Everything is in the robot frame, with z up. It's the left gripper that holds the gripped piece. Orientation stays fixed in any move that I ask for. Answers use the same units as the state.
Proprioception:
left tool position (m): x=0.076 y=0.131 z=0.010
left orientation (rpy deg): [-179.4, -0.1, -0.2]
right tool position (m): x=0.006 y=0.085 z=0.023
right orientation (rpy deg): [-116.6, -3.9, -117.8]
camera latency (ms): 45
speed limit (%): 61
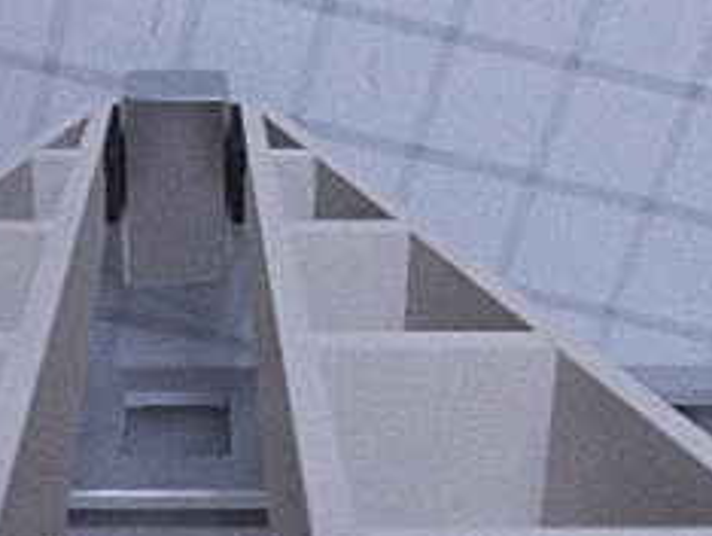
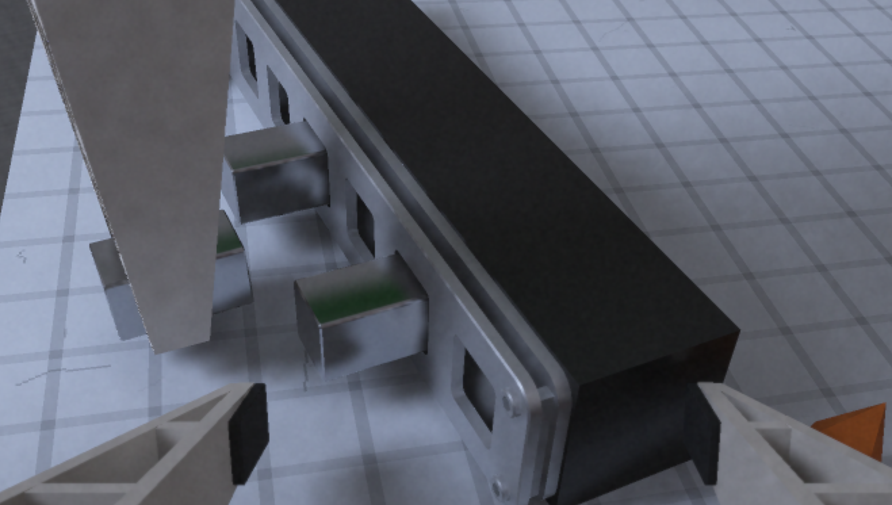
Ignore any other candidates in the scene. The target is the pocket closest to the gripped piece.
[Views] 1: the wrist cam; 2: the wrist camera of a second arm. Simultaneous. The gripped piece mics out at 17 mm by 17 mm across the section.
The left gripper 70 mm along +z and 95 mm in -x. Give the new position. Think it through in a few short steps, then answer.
Now at x=0.076 y=0.131 z=0.010
Move by x=-0.095 y=0.000 z=0.070
x: 0.076 - 0.095 = -0.019
y: 0.131 + 0.000 = 0.131
z: 0.010 + 0.070 = 0.080
Answer: x=-0.019 y=0.131 z=0.080
